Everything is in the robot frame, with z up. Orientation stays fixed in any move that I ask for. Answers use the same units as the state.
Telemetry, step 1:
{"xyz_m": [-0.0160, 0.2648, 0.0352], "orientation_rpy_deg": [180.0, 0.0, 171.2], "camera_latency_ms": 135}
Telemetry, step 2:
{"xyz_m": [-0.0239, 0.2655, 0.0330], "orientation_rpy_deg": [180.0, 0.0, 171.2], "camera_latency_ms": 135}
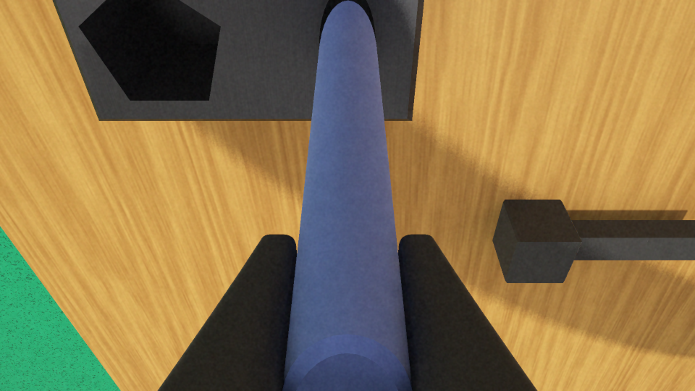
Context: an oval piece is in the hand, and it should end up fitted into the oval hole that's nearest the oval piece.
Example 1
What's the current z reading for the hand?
0.0330

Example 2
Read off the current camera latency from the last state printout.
135 ms
